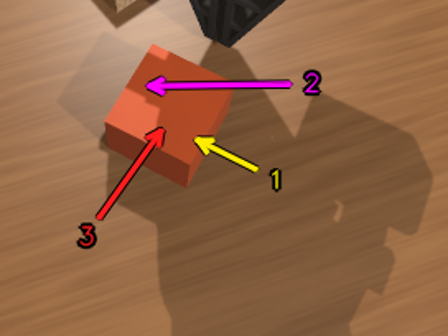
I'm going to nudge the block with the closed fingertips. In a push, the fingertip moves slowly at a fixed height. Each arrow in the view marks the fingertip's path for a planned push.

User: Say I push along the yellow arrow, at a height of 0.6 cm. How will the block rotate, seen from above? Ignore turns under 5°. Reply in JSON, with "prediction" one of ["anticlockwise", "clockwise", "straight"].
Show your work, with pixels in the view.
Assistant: The push goes from (255, 169) to (197, 140).
In the view, it goes mostly left.
The center of mass is at (169, 116). Projected to the push's height, it's at (169, 125).
The push's line passes through the center of mass.
Pushing left, through the center of mass, slides it with almost no turn.
Answer: {"prediction": "straight"}
